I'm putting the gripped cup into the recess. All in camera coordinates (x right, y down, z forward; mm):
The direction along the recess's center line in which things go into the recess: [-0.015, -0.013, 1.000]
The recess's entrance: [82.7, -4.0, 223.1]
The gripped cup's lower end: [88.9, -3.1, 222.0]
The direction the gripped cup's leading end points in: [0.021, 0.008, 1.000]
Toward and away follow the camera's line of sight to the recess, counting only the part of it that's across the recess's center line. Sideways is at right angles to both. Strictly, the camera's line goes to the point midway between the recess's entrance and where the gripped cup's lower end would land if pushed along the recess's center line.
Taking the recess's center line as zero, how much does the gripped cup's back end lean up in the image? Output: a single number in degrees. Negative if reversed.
1.2

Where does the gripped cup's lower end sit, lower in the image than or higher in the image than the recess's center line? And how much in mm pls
0.9 mm lower

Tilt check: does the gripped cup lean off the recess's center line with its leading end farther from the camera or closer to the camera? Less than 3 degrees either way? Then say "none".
none

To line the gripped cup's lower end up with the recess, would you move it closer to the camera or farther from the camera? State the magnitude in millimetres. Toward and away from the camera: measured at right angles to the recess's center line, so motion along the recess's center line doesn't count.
6.1 mm closer
